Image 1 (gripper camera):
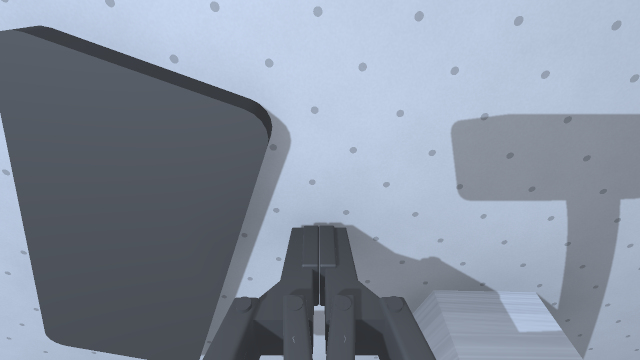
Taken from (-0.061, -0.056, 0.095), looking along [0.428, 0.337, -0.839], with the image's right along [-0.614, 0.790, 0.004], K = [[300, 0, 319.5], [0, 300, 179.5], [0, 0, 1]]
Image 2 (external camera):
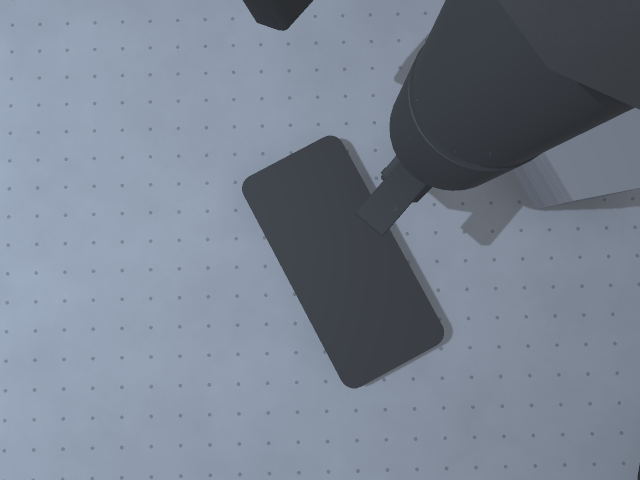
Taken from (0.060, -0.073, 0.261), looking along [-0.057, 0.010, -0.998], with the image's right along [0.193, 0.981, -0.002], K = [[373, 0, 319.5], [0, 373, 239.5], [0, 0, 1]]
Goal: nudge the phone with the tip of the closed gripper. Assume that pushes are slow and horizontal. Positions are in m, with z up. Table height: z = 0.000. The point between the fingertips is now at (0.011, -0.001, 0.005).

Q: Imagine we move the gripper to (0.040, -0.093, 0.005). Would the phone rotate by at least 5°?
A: Yes.

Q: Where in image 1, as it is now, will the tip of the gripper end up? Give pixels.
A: (60, 177)

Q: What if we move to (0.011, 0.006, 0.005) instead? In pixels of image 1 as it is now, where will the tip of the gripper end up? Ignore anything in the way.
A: (330, 251)
